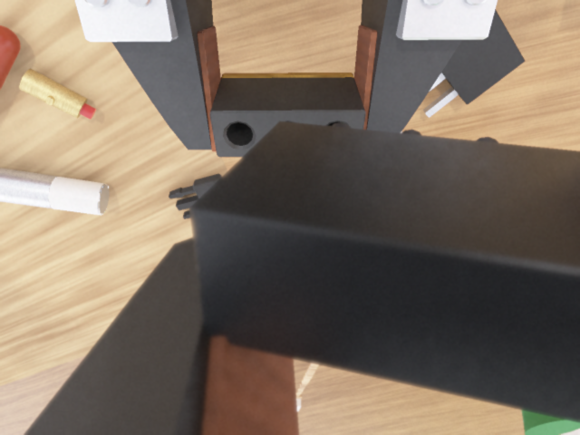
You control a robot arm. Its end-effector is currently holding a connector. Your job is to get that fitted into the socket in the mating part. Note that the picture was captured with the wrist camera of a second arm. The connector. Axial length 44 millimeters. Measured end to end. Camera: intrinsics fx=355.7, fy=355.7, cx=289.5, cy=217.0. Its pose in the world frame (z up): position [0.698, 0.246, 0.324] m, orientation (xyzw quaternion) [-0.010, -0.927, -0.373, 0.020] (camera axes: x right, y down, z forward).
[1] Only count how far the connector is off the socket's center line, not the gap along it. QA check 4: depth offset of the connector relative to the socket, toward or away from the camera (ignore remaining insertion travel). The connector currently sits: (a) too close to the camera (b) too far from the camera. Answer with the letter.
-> a

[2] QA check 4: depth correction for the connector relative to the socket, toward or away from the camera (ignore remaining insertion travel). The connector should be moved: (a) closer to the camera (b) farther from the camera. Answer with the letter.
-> b

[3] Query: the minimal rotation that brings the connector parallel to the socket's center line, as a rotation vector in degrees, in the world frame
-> [-15, -14, 1]

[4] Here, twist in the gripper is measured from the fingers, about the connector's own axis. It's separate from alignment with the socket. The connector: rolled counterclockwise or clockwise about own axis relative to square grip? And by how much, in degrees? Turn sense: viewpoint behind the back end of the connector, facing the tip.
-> 25° clockwise

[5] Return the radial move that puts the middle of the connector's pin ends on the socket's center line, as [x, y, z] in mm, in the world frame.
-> [21.0, 13.1, -0.8]

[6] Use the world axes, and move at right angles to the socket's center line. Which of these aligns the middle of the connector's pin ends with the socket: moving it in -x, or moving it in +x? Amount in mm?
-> 21.0 mm +x

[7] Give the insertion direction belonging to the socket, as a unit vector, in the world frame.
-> [-0.04, 0.00, -1.00]

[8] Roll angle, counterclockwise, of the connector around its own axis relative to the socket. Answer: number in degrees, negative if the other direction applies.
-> -1

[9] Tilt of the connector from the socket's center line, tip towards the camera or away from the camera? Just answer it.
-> away

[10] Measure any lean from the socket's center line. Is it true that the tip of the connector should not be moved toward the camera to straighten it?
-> No
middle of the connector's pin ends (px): (409, 142)
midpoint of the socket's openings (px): (288, 135)
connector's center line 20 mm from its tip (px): (418, 190)
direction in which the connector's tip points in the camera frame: [0.23, -0.48, 0.85]
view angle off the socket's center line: 31°
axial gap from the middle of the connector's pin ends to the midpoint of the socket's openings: 24.4 mm
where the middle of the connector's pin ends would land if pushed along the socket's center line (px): (382, 83)
